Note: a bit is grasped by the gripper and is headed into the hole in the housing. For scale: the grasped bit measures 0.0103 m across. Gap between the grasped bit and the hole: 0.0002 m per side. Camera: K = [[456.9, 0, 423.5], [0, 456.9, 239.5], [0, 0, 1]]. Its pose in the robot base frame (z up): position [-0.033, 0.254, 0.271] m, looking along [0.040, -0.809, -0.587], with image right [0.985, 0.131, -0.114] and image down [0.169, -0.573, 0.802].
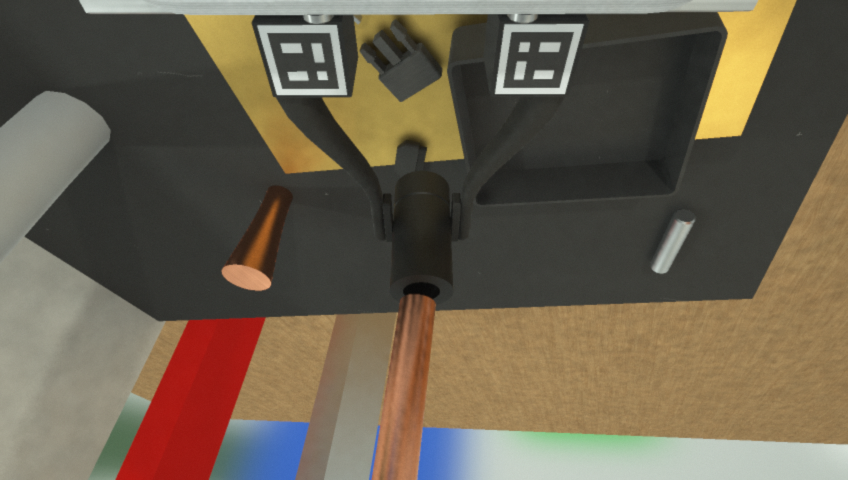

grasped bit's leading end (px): (418, 300)
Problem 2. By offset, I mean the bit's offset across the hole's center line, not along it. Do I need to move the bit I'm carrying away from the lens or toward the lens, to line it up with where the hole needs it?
I need to move it toward the lens.
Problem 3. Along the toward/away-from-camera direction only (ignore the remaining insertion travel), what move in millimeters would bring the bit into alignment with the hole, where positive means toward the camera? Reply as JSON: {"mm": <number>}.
{"mm": 1.3}
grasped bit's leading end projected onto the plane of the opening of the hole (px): (418, 294)
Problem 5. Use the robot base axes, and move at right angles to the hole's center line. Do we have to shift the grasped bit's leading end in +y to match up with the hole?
yes
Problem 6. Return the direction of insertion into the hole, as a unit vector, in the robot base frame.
[-0.11, -0.01, -0.99]
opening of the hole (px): (421, 291)
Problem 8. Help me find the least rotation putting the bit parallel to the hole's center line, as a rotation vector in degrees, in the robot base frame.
[-1, 6, 0]
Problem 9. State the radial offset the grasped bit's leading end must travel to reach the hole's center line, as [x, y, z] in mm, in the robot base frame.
[0.7, 1.4, -0.1]
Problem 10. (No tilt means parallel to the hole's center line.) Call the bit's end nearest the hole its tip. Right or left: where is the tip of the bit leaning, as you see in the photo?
right
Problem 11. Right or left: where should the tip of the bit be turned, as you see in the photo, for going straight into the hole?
left
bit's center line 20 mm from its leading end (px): (409, 367)
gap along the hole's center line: 2.0 mm
